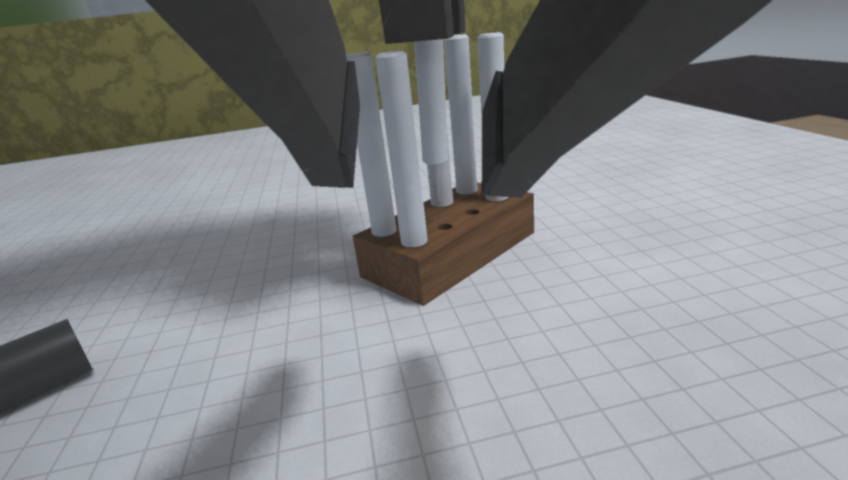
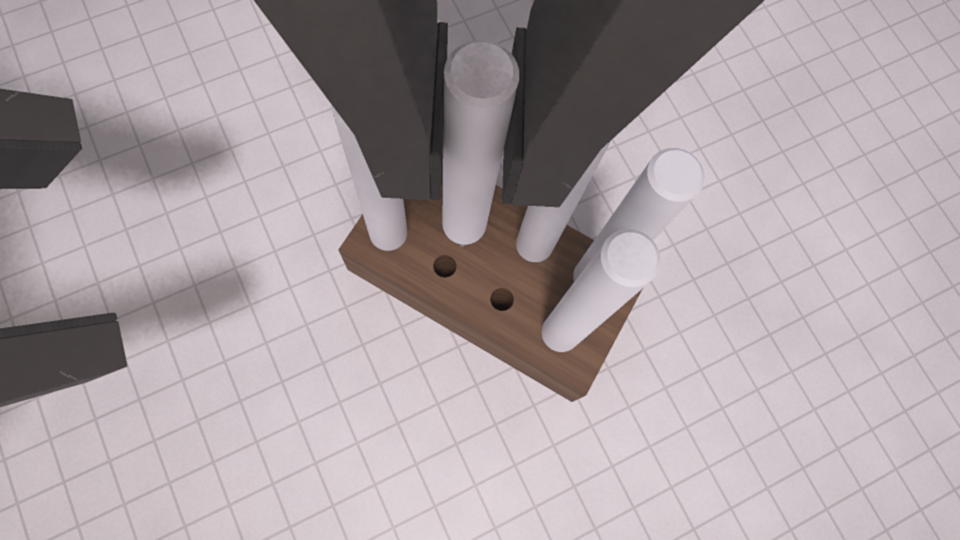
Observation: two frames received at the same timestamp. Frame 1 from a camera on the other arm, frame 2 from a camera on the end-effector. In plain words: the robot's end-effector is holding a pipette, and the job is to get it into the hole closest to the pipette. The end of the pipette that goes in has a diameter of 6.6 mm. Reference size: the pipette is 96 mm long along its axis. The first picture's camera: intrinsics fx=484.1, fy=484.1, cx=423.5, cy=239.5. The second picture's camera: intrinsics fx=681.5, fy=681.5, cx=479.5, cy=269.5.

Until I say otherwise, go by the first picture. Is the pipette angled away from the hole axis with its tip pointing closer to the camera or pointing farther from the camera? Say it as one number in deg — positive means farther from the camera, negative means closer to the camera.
0.7

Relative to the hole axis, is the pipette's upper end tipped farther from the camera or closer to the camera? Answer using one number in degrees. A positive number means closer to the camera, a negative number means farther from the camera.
0.7

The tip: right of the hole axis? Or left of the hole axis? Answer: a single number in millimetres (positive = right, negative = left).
-2.4

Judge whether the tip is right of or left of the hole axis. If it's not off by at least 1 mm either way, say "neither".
left

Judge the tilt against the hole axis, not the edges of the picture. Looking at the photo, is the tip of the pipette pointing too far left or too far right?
It's pointing too far left.

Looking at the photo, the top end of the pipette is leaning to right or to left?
right

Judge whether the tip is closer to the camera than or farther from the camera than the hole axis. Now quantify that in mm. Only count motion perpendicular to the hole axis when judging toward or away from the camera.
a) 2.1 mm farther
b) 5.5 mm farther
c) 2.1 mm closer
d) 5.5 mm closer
b

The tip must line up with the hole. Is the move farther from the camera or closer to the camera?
closer
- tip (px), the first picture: (437,202)
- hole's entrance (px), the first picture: (445,226)
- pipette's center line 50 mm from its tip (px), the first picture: (431,89)
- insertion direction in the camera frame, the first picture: [0.10, 0.90, 0.43]
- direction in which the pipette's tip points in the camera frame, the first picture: [0.06, 0.89, 0.44]
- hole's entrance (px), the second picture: (444,266)
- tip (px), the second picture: (462,244)
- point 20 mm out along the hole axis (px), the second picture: (445,245)
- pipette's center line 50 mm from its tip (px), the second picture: (469,181)
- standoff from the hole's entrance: 9.9 mm
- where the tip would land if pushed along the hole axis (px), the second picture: (460,254)
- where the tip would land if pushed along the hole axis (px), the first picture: (439,222)

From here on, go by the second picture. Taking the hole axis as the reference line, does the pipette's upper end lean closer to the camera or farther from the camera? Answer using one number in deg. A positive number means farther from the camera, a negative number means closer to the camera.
-2.4

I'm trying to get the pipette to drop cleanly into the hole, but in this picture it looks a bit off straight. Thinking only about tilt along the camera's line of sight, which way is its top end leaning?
Toward the camera
